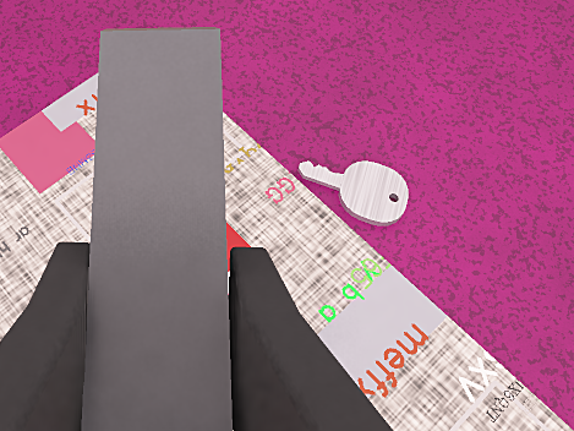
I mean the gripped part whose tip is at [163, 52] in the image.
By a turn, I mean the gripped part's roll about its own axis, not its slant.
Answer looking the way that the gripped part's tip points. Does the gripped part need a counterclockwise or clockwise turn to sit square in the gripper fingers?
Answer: Clockwise
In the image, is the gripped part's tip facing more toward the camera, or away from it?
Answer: Away
